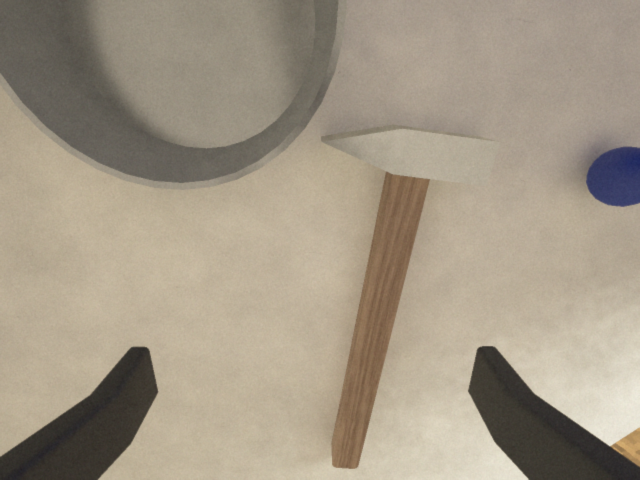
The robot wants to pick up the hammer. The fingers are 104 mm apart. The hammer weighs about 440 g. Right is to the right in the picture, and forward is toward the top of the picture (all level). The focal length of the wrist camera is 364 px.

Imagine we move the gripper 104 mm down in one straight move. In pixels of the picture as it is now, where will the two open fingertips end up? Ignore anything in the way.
(226, 244) and (402, 244)

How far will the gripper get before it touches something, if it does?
All the way
